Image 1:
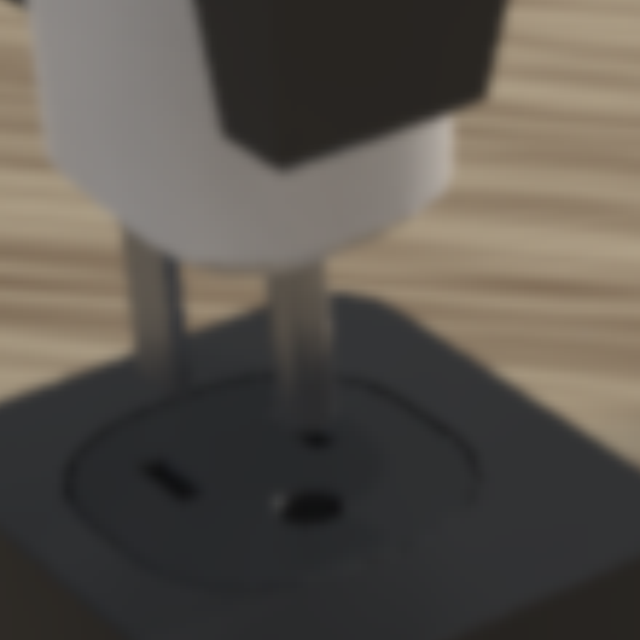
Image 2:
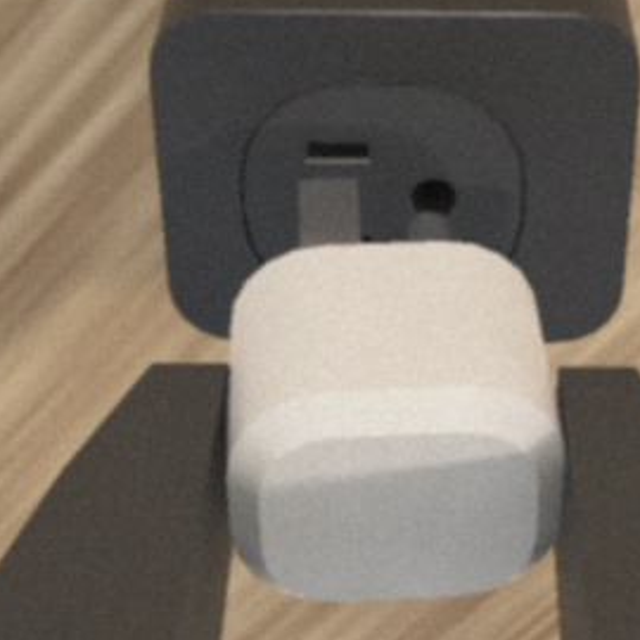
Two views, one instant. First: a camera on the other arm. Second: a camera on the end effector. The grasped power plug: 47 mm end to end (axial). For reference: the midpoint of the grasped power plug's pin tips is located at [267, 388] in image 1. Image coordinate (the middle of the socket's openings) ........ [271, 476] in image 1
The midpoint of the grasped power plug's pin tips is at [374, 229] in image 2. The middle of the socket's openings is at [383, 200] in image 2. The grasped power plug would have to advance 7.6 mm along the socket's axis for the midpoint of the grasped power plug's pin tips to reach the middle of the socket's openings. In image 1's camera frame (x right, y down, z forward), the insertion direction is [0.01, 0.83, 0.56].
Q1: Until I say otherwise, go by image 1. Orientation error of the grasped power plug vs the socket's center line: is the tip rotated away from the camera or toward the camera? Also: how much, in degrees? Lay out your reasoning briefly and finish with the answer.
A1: Tip at [267, 388]
20 mm back along its center line: [248, 171]
If it were straight, that would be at [241, 163]
The difference has a component of 8.4 px toward the camera
At about 5.69 px/mm, that's 8.4 / 5.69 = 1.5 mm
Its rear end leans asin(1.5 / 20) = 4° that way, so its tip points away from the camera
So: Away, 4°
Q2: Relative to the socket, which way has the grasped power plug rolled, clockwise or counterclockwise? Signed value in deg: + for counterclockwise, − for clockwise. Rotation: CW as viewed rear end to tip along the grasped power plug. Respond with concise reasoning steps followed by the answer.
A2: Across its tip, its midline runs from [190, 418] to [341, 359]
Matched to the socket, that would run from [190, 418] to [341, 359]
So it's rolled about 0°
So: 0
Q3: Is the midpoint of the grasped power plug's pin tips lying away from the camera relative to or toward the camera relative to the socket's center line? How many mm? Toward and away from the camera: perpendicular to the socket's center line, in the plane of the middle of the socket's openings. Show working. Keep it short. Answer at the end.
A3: Image 1: tip at [267, 388], socket at [271, 476]
Image 2: tip at [374, 229], socket at [383, 200]
Let g be the gap along the axis, d the offset away from image 1's camera, and s the offset to the right in image 1
s ≈ 0.4 mm
In image 1 it looks 7.0 mm out along the axis: 0.86 g + 0.51 d = 7.0
In image 2 it looks -0.8 mm across the axis (right is positive): -0.9 d + 0.44 s = -0.8
Solving: g = 7.5 mm, d = 1.1 mm
So: Away, 1.1 mm
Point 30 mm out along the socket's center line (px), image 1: [232, 140]
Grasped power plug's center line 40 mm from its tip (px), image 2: [395, 468]
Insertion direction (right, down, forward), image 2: [-0.01, -0.56, 0.83]
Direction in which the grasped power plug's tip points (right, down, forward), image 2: [-0.08, -0.57, 0.82]
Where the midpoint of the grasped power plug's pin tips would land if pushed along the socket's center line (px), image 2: [376, 193]
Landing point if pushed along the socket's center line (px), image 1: [276, 468]
